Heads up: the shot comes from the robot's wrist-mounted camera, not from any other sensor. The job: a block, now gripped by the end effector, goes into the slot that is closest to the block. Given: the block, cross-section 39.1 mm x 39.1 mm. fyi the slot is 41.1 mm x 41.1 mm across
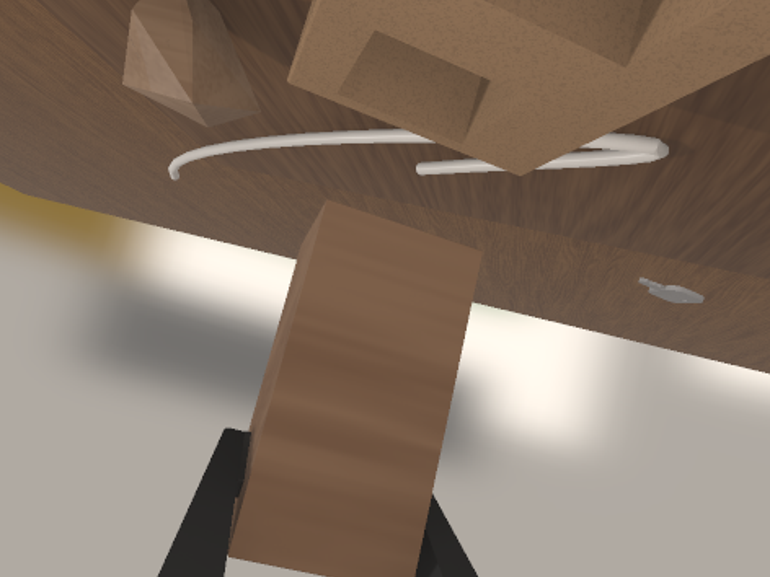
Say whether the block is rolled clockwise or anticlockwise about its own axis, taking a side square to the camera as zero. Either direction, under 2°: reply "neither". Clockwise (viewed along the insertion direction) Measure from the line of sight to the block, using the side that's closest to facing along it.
Clockwise
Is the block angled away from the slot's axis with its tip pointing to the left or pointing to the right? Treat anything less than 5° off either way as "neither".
neither
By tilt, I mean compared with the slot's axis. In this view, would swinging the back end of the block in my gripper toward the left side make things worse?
No
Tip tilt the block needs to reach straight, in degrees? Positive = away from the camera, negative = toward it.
-7°
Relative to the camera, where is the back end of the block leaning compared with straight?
Toward the camera
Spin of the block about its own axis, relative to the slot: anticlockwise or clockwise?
Anticlockwise
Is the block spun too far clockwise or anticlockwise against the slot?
anticlockwise
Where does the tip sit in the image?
[384, 247]
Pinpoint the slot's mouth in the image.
[425, 95]
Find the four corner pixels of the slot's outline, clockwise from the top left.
[374, 29], [529, 97], [462, 144], [336, 93]
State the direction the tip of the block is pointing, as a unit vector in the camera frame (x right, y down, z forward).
[0.23, -0.94, 0.24]
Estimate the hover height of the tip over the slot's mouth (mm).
43 mm
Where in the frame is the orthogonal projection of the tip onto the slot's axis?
[381, 245]
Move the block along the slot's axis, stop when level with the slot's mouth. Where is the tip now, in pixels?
[427, 97]
